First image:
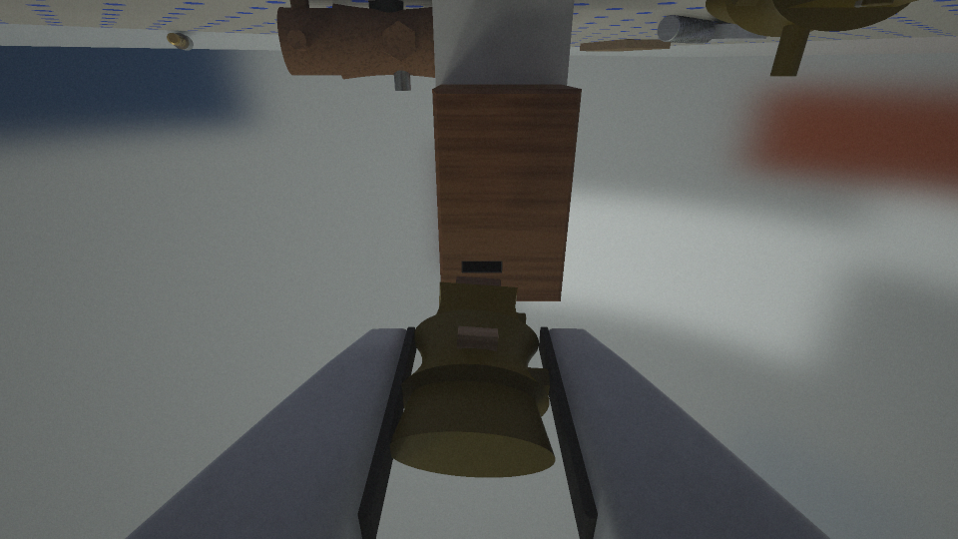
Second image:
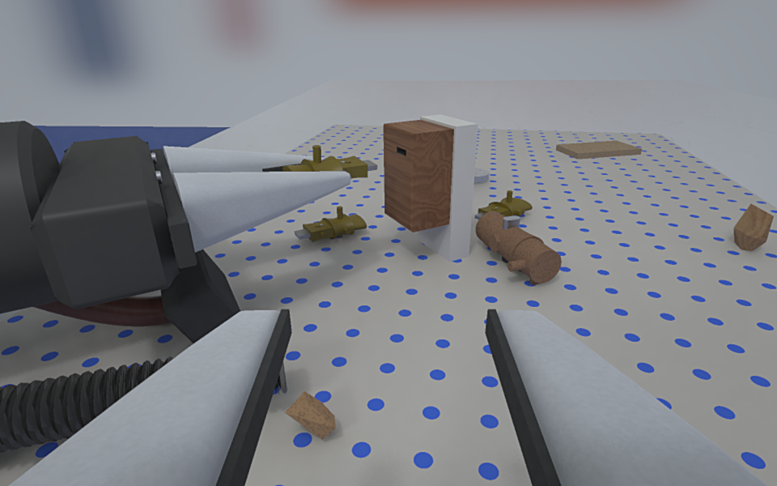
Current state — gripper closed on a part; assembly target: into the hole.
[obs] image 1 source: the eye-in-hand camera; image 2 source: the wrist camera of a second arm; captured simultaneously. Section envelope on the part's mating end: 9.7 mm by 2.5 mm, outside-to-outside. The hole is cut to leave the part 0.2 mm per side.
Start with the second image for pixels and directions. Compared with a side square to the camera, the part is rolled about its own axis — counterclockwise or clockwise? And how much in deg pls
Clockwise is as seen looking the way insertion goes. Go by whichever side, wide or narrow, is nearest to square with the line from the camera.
Clockwise, 20°

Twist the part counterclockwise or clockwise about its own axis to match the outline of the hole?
Counterclockwise

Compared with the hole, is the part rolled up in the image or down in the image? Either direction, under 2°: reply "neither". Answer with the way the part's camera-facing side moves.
Down

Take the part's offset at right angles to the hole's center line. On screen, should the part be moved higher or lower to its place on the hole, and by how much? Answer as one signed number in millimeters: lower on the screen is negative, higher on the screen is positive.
+4.7 mm

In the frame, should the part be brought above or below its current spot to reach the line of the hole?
Above

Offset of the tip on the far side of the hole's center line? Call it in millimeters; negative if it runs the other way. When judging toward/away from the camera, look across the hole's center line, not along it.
0.3

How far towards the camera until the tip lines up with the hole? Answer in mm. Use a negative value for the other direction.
0.3

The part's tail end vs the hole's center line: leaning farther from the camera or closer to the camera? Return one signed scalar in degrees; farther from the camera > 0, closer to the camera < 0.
-1

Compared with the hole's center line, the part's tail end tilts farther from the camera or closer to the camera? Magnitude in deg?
Closer, 1°

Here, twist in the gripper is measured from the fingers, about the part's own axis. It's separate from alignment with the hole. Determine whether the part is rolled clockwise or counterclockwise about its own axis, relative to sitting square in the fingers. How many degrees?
Clockwise, 4°

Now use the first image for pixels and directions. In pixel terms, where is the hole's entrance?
(481, 266)

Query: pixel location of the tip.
(478, 282)

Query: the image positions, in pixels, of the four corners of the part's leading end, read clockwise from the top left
(457, 276), (499, 279), (498, 288), (457, 285)

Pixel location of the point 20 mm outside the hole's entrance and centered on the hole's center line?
(482, 306)

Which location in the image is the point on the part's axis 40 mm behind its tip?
(472, 424)

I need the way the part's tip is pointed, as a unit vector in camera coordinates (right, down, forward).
[0.02, -0.45, 0.89]

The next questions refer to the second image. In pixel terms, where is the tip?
(373, 164)

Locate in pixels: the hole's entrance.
(401, 151)

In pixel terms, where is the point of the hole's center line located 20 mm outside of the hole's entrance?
(367, 156)

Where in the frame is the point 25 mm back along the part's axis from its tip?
(328, 170)

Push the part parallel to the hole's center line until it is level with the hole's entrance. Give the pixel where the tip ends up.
(402, 160)

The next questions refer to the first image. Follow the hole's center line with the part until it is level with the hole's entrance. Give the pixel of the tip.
(478, 250)
